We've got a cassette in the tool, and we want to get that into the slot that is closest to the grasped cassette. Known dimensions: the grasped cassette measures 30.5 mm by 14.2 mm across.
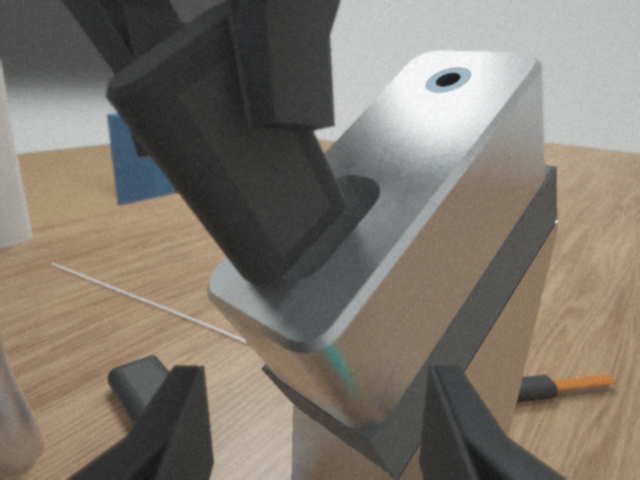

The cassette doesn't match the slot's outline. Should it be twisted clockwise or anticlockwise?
anticlockwise

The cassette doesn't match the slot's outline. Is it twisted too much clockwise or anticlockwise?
clockwise

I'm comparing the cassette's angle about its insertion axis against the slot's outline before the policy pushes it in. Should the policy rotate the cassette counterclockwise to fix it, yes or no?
Yes.

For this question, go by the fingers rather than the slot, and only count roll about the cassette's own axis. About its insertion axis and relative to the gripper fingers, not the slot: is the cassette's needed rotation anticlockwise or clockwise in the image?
anticlockwise

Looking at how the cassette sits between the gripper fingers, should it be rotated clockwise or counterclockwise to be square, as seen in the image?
Counterclockwise

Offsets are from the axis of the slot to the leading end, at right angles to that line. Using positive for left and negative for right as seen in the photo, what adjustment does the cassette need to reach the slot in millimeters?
-7 mm

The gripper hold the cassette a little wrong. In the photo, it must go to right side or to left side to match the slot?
Right side

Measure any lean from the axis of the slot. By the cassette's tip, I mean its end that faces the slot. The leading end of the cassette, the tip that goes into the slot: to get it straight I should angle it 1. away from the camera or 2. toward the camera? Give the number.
1

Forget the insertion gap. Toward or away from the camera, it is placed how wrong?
Too much toward the camera

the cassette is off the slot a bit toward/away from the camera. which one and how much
toward, 1 mm

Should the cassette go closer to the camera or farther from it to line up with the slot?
Farther
